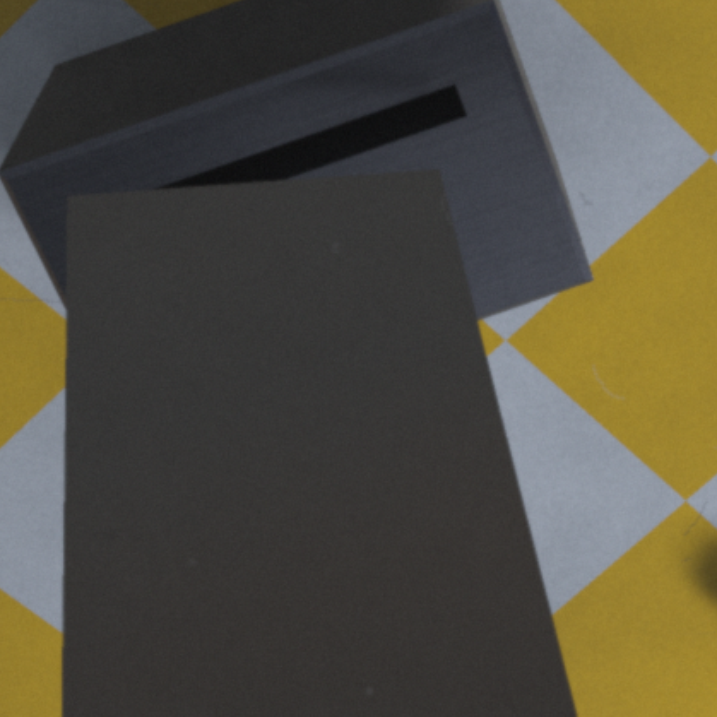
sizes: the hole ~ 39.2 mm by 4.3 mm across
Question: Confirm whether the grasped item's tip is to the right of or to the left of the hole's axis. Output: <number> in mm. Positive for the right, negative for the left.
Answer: -4.1

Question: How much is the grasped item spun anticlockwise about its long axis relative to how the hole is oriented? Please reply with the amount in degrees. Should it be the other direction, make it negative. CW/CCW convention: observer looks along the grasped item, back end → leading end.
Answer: -20

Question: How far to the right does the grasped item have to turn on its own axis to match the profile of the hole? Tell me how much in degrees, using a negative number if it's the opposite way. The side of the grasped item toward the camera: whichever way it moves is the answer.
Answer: -20

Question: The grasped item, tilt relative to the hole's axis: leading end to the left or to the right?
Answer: Left

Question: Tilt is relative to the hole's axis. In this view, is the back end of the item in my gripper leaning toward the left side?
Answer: No

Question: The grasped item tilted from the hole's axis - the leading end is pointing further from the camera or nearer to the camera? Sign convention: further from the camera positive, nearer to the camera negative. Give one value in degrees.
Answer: -18

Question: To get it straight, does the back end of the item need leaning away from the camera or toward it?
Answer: Toward the camera

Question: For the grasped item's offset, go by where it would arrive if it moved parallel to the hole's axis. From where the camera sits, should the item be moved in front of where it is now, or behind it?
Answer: behind

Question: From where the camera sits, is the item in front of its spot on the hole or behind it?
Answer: in front

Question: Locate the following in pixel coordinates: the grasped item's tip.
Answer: (258, 191)

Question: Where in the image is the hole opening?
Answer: (300, 156)

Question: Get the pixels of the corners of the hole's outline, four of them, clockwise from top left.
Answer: (132, 196), (455, 83), (467, 116), (147, 227)

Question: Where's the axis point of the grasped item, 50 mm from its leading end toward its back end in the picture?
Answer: (308, 602)

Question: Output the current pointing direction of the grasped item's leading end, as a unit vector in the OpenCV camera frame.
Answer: [-0.22, -0.62, 0.75]

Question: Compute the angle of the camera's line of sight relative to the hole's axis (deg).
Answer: 22 degrees

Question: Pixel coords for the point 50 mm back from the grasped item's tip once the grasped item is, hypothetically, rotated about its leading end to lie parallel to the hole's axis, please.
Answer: (221, 453)
